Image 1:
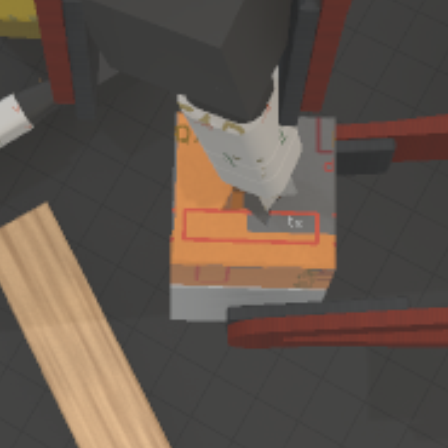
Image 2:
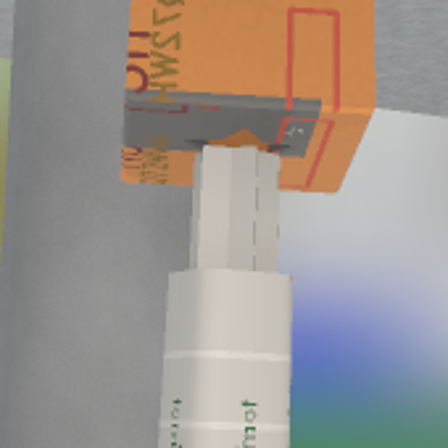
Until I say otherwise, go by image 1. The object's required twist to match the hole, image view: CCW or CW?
CCW
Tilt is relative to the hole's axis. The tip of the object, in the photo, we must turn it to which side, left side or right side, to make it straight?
left
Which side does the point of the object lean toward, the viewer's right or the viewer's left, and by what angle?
The viewer's right, 10.8°
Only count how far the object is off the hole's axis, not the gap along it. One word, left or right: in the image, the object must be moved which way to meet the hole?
left
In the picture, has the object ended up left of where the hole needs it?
No
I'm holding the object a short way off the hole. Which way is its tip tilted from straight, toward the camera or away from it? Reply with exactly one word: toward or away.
away
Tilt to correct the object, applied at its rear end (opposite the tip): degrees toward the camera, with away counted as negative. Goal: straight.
-2.2°
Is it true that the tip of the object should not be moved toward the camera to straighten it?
No
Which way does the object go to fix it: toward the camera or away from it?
Toward the camera, 1 mm.
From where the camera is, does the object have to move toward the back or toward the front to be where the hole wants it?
front
